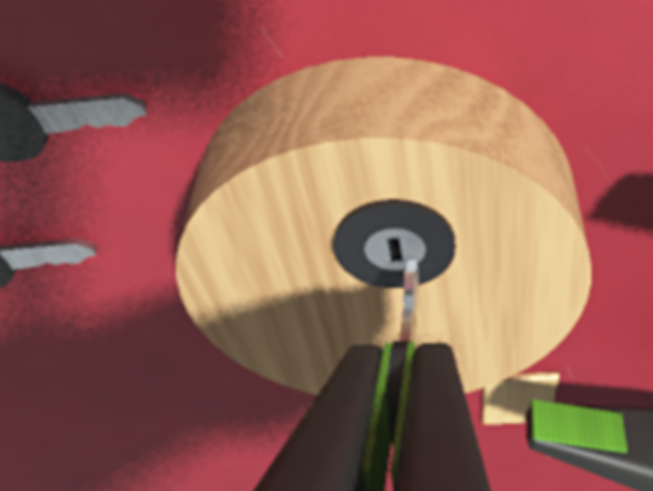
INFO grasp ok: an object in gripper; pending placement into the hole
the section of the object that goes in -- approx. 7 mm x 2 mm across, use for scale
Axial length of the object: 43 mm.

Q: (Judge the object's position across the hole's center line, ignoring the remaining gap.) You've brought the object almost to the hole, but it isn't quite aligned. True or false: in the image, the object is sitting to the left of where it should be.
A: False
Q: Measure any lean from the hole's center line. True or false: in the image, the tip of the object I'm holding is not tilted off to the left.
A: True
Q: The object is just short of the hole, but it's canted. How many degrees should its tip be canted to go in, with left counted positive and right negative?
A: +3°
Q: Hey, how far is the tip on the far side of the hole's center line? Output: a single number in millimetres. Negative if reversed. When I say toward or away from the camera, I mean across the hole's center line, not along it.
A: 0.2
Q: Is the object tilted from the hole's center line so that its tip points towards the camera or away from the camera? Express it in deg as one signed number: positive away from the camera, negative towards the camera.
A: 0
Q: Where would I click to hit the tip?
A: (412, 263)
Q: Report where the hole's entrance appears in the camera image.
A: (395, 249)
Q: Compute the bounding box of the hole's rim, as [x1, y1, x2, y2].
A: [386, 237, 403, 262]
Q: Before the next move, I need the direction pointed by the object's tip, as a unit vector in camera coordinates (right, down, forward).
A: [-0.01, -0.78, 0.62]
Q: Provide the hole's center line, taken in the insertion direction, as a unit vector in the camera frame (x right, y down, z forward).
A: [-0.07, -0.78, 0.62]
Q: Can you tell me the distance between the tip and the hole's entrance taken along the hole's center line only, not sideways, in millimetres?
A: 3.7
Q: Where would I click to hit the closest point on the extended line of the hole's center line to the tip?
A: (395, 262)
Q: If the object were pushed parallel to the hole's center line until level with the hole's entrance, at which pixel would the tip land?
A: (412, 250)
